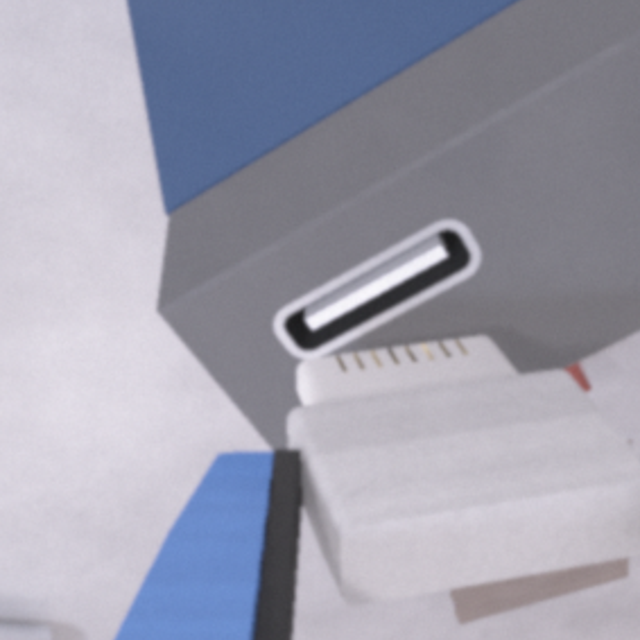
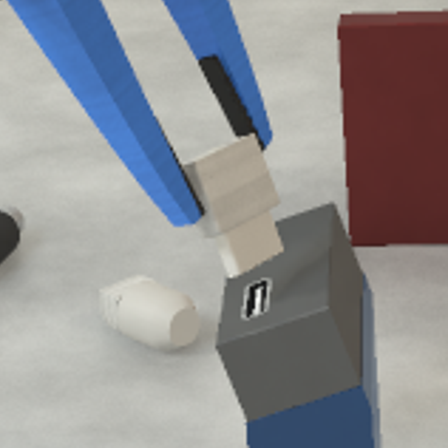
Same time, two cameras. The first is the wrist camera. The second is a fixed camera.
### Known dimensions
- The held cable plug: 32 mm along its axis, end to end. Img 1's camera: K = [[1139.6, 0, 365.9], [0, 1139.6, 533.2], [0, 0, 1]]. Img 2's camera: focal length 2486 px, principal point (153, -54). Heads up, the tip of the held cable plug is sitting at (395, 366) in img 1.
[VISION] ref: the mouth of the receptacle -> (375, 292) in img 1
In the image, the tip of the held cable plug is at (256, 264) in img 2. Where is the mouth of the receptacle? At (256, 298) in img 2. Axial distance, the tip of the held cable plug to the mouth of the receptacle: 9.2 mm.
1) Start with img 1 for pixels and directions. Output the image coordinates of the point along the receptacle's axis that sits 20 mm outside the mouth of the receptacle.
(391, 401)
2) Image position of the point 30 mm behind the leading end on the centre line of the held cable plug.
(495, 529)
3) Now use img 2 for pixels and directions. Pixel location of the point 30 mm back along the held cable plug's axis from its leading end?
(217, 156)
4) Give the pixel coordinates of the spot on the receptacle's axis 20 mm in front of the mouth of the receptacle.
(229, 231)
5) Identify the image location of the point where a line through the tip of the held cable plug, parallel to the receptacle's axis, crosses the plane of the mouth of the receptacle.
(269, 294)
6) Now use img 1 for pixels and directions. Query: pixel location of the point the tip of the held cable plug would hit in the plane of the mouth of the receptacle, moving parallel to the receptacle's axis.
(388, 319)
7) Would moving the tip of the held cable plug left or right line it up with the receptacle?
left
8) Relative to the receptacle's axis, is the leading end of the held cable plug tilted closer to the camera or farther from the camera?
farther
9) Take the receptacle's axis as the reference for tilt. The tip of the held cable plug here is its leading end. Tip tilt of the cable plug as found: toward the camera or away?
As found, the tip is tilted 5° away from the camera.
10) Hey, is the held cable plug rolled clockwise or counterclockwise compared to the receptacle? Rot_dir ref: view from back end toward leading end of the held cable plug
clockwise
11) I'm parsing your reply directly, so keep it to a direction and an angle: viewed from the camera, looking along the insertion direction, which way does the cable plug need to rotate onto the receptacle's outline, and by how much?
counterclockwise 30°
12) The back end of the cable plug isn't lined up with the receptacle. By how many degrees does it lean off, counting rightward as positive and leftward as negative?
+12°
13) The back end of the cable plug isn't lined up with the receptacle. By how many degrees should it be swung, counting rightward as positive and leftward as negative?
-12°
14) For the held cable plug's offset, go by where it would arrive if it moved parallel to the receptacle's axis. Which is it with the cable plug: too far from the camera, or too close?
Too far from the camera, 4 mm.
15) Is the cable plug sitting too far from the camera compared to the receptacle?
Yes
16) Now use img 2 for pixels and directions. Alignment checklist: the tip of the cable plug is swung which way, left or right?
left
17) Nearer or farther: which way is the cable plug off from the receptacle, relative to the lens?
Nearer
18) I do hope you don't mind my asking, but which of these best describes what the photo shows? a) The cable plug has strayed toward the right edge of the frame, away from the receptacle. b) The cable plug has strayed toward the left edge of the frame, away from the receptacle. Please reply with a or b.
a
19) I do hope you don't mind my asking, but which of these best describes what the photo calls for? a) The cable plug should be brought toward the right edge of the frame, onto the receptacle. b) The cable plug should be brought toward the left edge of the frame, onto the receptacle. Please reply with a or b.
b
